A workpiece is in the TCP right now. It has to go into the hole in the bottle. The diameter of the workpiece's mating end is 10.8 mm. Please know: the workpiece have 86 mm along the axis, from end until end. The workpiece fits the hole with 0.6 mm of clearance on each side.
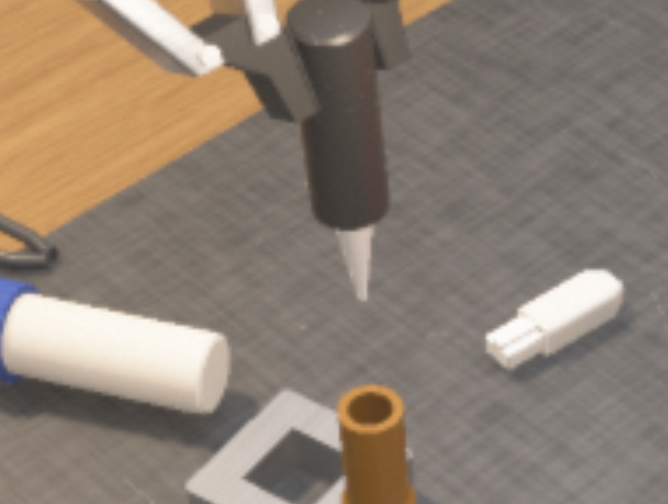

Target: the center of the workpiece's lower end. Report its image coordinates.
[362, 297]

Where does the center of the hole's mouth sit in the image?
[370, 408]

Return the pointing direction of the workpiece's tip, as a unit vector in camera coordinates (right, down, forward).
[0.04, 0.64, 0.77]

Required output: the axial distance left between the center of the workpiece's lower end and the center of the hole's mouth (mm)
39 mm

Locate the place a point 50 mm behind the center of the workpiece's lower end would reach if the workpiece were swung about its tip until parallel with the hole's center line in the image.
[348, 137]

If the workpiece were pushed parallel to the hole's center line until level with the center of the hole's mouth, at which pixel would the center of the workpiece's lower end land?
[372, 407]

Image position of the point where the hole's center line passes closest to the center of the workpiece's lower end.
[360, 298]

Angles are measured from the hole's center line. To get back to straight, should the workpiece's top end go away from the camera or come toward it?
Away

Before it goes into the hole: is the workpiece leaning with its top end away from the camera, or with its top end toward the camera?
toward

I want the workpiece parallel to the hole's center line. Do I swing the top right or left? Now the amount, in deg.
right, 1°
